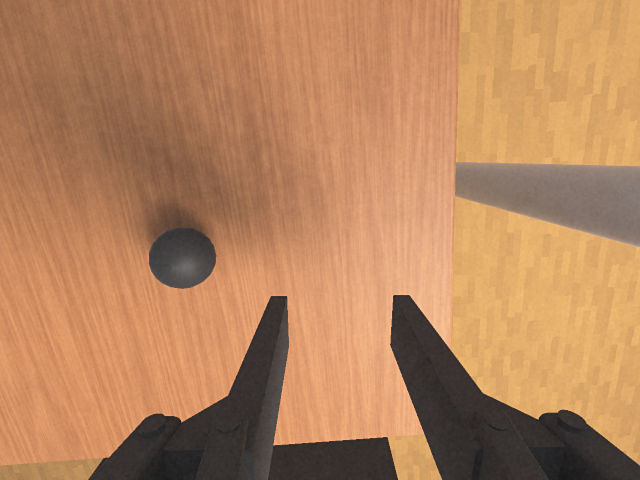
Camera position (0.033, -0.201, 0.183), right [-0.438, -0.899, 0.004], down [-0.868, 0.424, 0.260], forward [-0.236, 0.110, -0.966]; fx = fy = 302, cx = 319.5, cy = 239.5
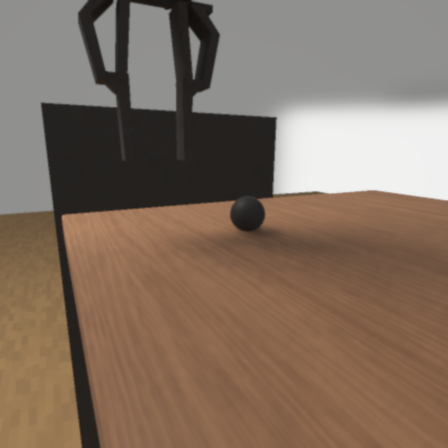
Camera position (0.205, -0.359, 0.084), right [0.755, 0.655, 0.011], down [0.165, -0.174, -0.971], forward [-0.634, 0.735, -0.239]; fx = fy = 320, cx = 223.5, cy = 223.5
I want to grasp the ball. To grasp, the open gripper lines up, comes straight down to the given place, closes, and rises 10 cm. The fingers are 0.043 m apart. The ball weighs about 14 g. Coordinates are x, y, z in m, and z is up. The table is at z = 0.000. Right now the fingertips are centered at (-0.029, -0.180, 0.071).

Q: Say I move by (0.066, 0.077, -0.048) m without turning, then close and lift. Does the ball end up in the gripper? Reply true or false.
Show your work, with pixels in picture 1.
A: Open fingertips: (116, 234) and (194, 233)
Their height above the table: 0.022 m
Way in: a finger hits the ball at (190, 258).
Answer: false
